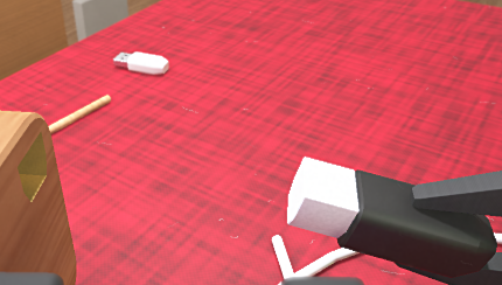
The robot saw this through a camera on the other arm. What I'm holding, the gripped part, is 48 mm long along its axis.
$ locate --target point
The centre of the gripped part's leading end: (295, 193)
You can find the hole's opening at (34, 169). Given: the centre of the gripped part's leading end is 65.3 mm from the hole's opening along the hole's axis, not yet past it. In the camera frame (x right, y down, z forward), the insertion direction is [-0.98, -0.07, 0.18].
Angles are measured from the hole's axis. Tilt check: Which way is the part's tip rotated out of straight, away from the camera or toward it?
The tip is rotated 8.2° toward the camera.
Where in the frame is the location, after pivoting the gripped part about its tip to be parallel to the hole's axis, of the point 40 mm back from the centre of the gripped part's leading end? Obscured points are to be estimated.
(464, 207)
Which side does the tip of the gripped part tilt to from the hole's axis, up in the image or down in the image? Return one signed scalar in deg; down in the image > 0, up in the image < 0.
-10.8
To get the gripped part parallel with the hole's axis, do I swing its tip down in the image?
yes
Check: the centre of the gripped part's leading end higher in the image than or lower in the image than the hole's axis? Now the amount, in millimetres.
lower, 1 mm
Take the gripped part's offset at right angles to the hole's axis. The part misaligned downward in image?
Yes
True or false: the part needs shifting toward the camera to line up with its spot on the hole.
True
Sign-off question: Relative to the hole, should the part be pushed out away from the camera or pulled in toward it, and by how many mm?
In toward the camera, 14 mm
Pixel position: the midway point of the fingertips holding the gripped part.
(402, 227)
